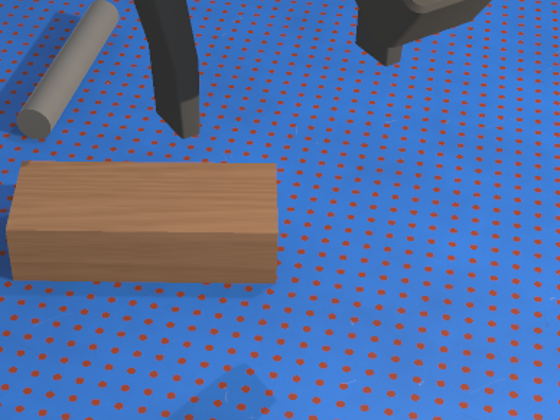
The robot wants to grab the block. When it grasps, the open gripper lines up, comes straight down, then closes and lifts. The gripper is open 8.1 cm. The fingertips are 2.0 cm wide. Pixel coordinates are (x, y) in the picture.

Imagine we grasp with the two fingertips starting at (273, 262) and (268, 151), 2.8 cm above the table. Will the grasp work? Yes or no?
Yes
